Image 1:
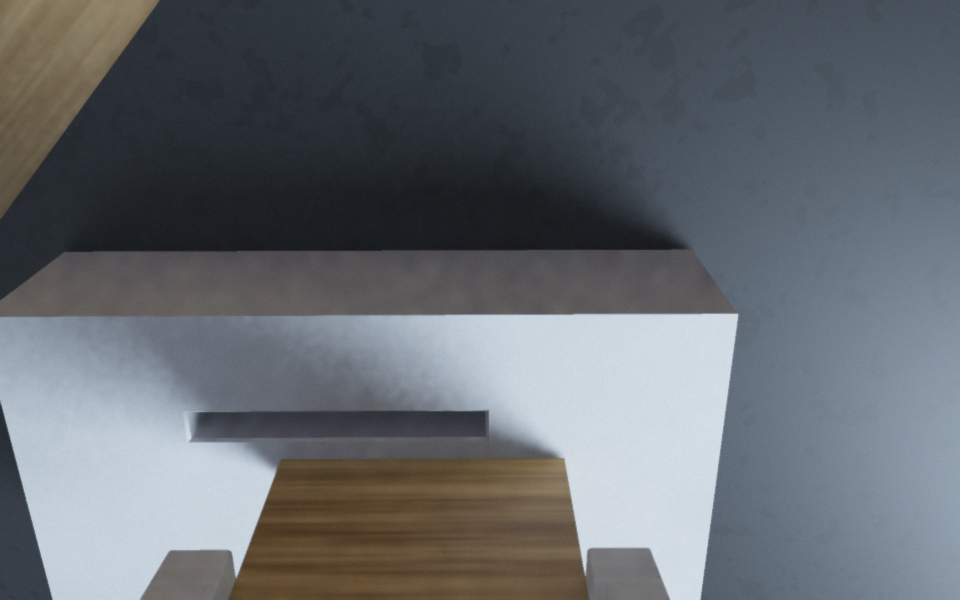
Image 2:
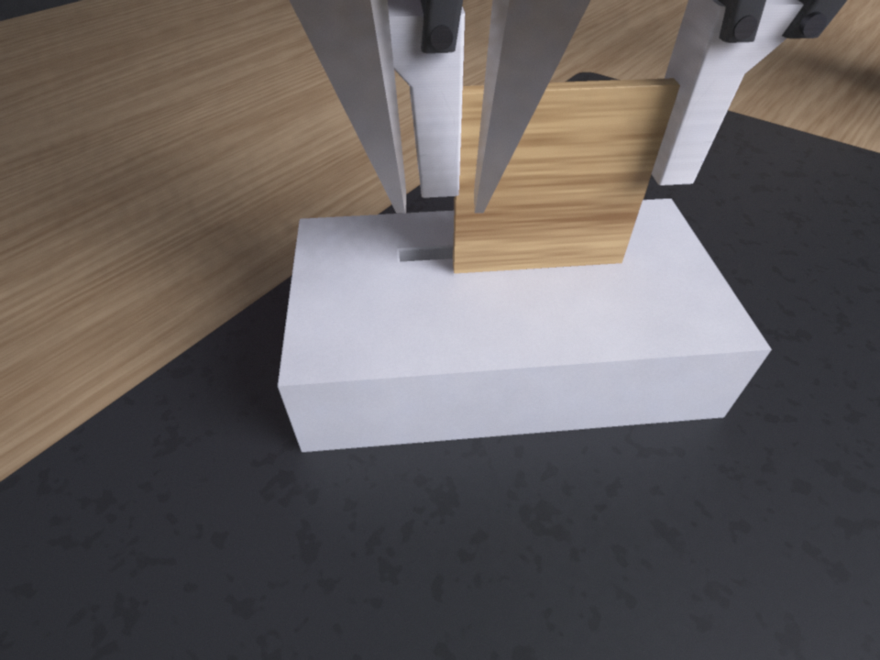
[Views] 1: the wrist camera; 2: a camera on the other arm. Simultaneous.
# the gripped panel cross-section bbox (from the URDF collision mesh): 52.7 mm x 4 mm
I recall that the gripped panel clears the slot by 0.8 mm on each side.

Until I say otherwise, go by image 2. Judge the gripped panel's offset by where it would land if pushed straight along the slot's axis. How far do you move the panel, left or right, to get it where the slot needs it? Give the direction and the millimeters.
17 mm left
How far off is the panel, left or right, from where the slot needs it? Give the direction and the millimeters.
17 mm right
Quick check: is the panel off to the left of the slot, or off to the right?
It's off to the right.
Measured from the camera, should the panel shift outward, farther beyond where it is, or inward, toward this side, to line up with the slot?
Outward
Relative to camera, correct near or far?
Far
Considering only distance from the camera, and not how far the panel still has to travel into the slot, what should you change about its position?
Move it farther from the camera
